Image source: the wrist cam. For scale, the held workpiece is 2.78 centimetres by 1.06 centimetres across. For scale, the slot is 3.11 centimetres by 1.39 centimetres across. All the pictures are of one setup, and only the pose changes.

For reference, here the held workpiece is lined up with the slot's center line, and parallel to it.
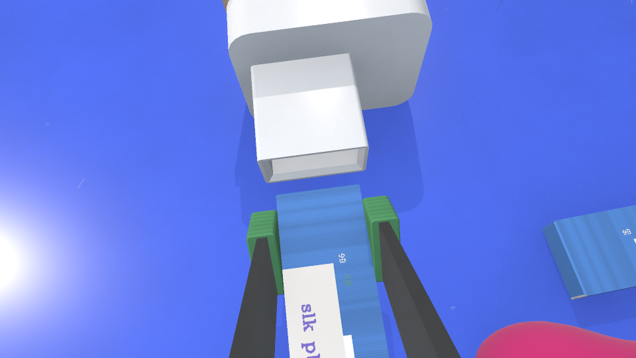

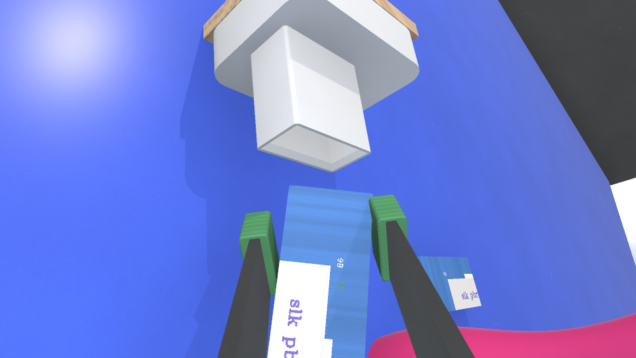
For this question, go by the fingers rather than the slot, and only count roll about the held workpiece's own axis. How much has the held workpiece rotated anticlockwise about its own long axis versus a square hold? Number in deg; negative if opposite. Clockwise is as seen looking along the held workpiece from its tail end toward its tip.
-5.4

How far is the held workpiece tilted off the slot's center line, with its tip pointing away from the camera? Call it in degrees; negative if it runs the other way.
-2.1

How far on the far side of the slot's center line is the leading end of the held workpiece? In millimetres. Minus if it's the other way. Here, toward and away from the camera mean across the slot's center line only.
+3.3

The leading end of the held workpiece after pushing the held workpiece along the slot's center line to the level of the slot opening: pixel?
(324, 154)
